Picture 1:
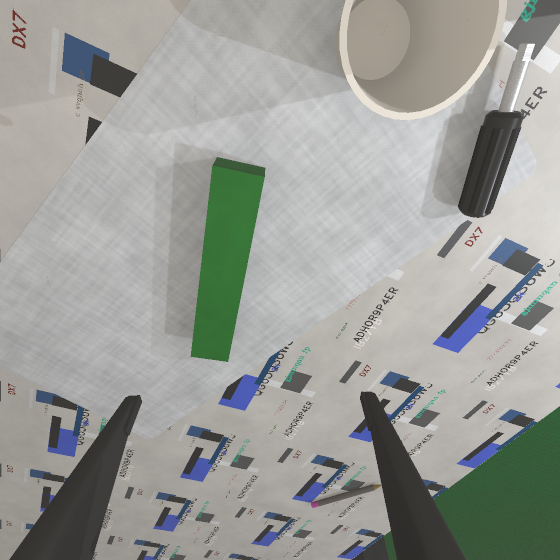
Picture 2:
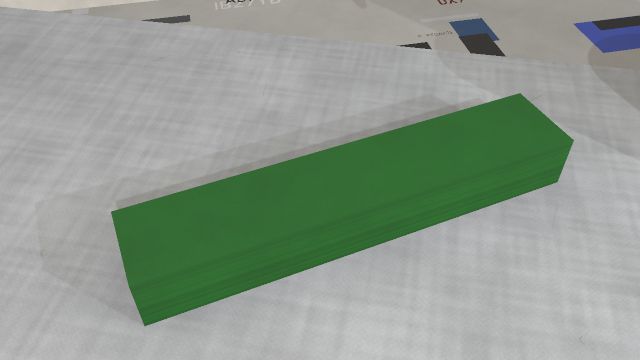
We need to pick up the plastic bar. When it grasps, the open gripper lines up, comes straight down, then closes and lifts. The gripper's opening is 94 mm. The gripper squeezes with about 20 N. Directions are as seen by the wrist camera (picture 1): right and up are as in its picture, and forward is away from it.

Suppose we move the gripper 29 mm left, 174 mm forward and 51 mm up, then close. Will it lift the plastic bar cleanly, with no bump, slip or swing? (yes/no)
yes

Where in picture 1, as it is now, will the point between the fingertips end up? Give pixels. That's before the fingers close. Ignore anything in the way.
[236, 278]

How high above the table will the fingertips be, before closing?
12 mm
